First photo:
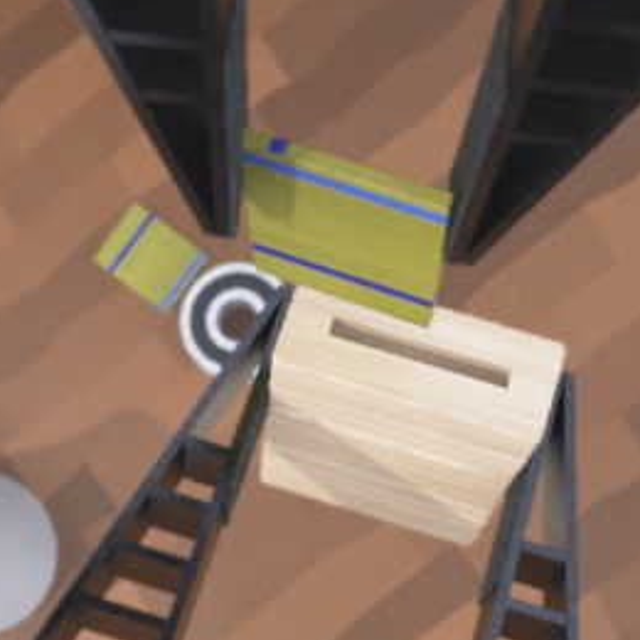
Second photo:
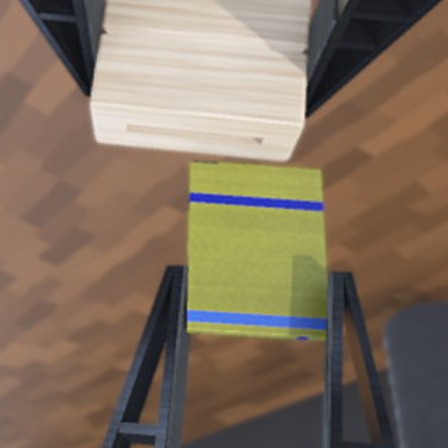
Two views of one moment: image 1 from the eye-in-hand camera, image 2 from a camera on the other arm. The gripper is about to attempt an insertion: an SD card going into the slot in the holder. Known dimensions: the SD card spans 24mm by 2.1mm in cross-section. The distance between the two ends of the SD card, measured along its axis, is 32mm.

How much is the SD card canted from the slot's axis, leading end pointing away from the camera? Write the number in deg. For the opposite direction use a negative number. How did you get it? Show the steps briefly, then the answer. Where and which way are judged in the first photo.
Leading end at (344, 293)
30 mm back along its center line: (345, 177)
If it were straight, that would be at (371, 157)
The difference has a component of 24.1 px closer to the camera
At about 7.98 px/mm, that's 24.1 / 7.98 = 3.0 mm
Its back end leans asin(3.0 / 30) = 6° that way, so its leading end points farther from the camera
Answer: +6
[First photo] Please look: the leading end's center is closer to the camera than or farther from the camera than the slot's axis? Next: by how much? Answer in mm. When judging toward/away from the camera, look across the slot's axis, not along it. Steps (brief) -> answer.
The first photo: leading end at (344, 293), slot at (420, 352)
The second photo: leading end at (255, 167), slot at (193, 134)
Let g be the gap along the axis, d the offset away from the first photo's camera, and s the offset to the right in the first photo
s ≈ -11.7 mm
In the first photo it looks 4.1 mm out along the axis: 0.46 g + 0.88 d + 0.07 s = 4.1
In the second photo it looks 4.8 mm out along the axis: 0.89 g + 0.45 d + 0.01 s = 4.8
Solving: g = 3.7 mm, d = 3.7 mm
Answer: farther, 3.7 mm
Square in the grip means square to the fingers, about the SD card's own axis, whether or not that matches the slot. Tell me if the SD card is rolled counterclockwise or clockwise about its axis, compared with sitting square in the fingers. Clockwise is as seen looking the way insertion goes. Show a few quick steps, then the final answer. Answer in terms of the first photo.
Across its leading end, its midline runs from (259, 265) to (430, 322)
Square in the fingers, that would run from (254, 285) to (435, 301)
So it's rolled about 14° clockwise
Answer: clockwise
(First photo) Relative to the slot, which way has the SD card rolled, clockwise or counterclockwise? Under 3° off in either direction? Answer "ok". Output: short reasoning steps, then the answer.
Across its leading end, its midline runs from (259, 265) to (430, 322)
Matched to the slot, that would run from (257, 270) to (432, 316)
So it's rolled about 4° clockwise
Answer: clockwise
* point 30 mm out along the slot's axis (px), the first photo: (462, 231)
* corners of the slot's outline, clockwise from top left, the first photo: (333, 315), (512, 369), (507, 389), (327, 334)
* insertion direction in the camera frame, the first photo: [-0.03, 0.30, 0.95]
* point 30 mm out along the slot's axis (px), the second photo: (177, 294)
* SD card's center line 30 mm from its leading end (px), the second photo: (257, 323)
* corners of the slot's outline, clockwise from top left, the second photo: (125, 123), (263, 137), (261, 145), (126, 131)
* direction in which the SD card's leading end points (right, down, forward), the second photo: [0.04, -0.93, 0.36]
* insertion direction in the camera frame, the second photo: [0.11, -0.96, 0.26]
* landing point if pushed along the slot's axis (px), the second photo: (256, 148)
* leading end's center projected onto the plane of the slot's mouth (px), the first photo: (341, 306)
